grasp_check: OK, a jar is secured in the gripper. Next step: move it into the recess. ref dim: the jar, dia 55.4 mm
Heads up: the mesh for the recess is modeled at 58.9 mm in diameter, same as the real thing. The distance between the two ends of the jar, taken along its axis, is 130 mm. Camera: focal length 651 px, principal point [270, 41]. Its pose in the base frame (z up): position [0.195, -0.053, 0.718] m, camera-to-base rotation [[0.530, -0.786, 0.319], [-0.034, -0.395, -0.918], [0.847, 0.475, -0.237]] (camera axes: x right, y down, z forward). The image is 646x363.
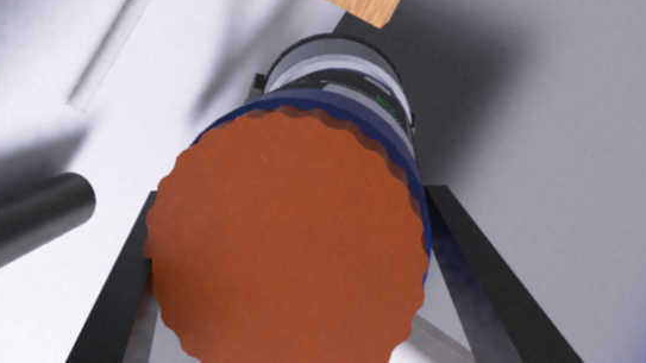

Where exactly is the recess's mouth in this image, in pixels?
[334, 126]

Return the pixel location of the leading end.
[338, 140]

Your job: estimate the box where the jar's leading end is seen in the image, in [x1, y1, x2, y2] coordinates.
[272, 73, 406, 207]

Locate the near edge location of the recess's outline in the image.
[328, 60]

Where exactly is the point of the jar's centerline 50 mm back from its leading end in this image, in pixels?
[324, 167]

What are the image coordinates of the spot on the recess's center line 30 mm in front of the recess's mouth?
[336, 154]

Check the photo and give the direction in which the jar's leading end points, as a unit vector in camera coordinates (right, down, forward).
[0.18, -0.01, 0.98]

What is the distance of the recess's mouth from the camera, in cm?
28.3 cm

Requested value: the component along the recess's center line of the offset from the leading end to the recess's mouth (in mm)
32.3 mm

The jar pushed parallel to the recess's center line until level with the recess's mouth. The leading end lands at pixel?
[335, 111]

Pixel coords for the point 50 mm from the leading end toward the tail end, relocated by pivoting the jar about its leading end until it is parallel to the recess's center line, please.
[344, 203]

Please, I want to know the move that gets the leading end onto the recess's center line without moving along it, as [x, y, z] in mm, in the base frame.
[-4.9, -4.1, 2.6]

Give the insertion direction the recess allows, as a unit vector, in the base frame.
[0.53, -0.80, -0.29]

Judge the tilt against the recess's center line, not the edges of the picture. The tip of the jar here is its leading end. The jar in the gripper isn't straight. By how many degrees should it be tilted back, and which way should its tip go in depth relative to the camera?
13°, tip toward the camera

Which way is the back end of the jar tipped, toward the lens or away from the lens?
Toward the lens

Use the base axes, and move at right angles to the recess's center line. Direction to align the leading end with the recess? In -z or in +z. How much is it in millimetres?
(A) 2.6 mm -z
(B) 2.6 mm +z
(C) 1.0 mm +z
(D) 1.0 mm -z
B

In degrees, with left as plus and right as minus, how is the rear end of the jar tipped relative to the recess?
+6°

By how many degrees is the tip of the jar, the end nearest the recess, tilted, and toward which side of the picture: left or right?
6° to the right

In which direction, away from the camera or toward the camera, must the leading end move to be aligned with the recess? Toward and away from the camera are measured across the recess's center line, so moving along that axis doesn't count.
away

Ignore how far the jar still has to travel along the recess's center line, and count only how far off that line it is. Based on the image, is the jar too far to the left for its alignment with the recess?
No
